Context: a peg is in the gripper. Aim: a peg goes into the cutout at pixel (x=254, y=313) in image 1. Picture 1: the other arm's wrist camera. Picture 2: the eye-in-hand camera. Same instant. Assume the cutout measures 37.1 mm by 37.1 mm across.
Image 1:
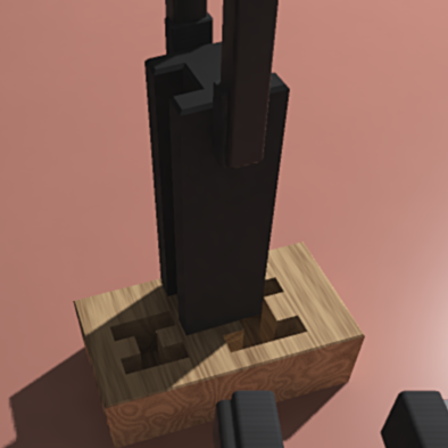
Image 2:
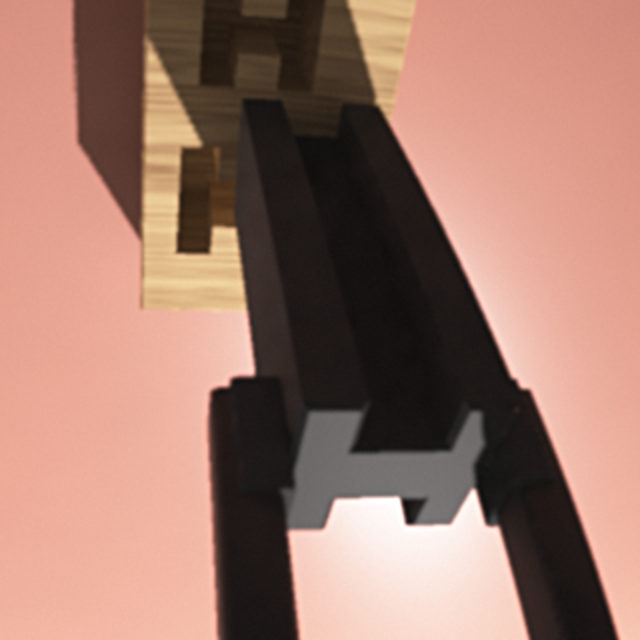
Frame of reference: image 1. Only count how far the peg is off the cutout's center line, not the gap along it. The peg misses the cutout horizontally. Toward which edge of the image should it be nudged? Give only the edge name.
right

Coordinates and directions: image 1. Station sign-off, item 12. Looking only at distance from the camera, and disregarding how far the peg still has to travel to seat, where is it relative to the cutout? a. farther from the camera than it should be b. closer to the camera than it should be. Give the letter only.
a

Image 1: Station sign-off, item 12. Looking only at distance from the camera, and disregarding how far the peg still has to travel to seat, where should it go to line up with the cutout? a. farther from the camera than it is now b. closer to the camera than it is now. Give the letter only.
b

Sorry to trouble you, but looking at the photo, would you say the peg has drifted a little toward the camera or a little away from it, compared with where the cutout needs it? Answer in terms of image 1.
away

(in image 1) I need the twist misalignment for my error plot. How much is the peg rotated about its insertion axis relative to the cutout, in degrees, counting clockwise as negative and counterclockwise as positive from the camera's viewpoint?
2°

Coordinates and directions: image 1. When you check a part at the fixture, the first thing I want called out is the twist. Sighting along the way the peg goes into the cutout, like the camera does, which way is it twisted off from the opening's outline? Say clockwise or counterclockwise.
counterclockwise
